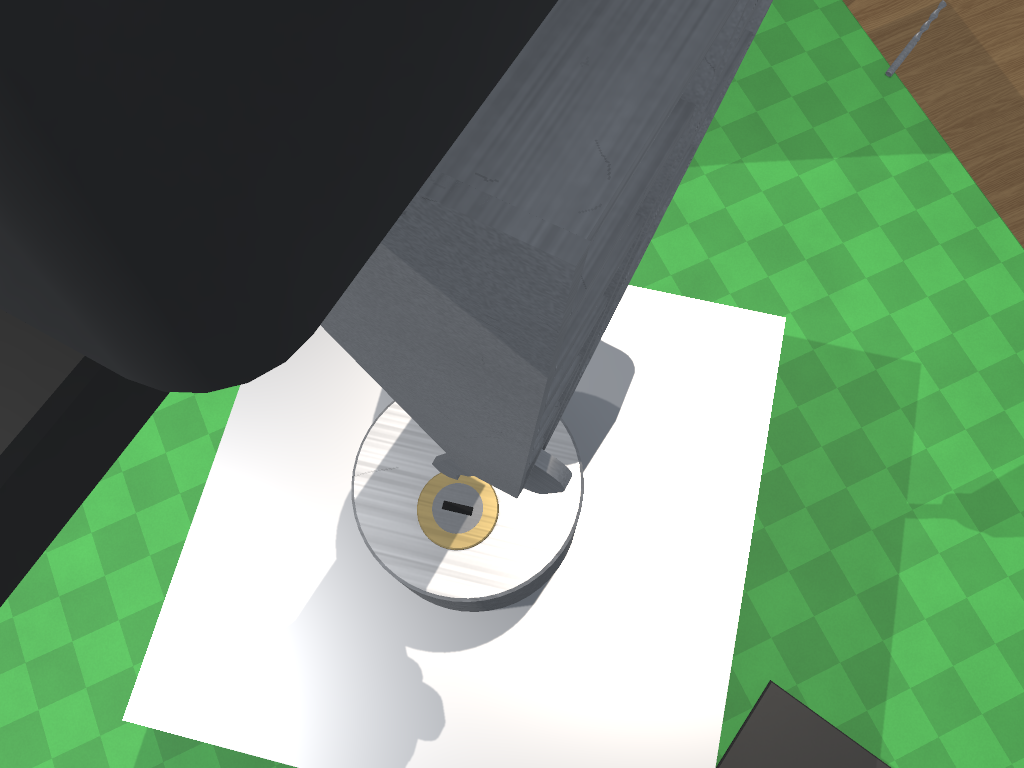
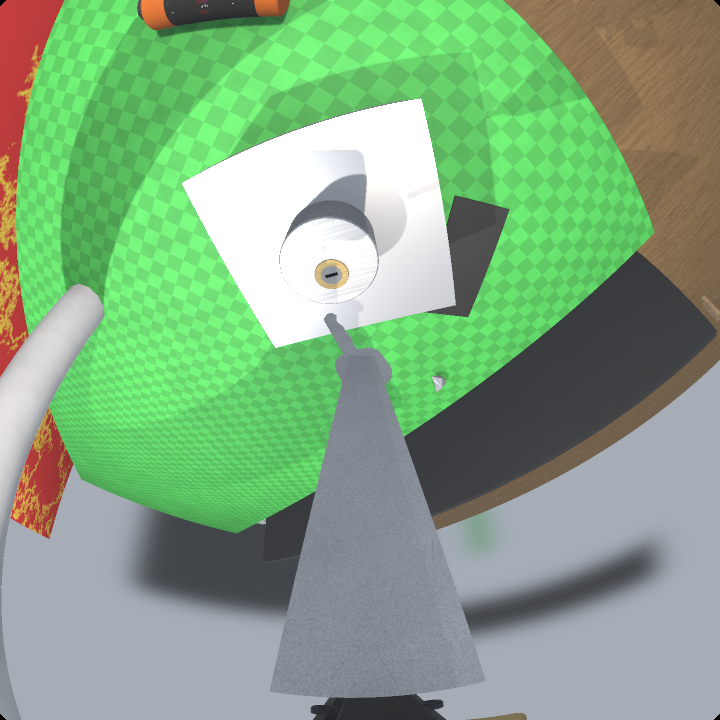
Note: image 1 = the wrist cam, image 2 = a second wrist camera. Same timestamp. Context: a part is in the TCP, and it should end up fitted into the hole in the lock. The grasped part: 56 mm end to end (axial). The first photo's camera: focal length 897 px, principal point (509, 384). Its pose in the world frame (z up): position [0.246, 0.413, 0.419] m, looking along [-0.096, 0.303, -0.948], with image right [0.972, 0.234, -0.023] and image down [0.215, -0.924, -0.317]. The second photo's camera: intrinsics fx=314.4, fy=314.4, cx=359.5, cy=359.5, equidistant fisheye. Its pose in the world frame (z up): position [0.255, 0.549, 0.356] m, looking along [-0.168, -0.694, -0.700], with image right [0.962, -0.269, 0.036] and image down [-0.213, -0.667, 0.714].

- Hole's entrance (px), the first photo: (457, 508)
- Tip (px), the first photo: (445, 470)
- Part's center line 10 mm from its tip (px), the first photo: (457, 467)
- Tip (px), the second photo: (329, 314)
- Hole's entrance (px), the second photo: (331, 275)
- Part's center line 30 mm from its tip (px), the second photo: (350, 348)
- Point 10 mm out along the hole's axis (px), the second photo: (330, 283)
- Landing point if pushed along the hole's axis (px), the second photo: (332, 274)
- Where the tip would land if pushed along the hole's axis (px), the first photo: (460, 506)
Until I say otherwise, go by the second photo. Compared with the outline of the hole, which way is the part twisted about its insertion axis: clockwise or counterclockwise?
It's twisted clockwise.
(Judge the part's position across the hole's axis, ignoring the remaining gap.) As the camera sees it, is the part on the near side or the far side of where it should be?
the near side
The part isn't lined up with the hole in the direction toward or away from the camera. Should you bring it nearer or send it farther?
Farther
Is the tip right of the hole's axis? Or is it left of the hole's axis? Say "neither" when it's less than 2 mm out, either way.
neither
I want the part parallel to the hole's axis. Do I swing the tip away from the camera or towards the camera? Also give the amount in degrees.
Towards, 4°
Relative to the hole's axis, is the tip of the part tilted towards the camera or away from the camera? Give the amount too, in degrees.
Away, 4°
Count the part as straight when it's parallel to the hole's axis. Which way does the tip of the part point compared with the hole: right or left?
Left
